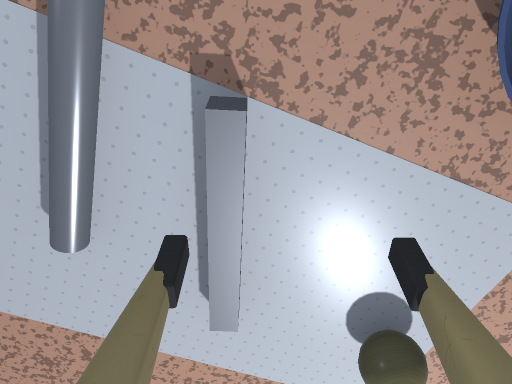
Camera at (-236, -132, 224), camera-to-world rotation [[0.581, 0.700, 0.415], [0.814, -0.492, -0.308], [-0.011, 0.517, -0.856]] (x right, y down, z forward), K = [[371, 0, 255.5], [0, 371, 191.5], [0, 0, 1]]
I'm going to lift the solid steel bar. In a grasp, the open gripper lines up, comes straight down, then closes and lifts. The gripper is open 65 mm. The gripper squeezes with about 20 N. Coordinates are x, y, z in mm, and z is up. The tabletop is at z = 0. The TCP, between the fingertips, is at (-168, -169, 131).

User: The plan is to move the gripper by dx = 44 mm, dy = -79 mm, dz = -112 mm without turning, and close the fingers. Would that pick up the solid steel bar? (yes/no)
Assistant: yes

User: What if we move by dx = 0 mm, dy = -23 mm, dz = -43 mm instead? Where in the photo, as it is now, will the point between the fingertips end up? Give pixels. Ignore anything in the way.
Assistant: (238, 206)
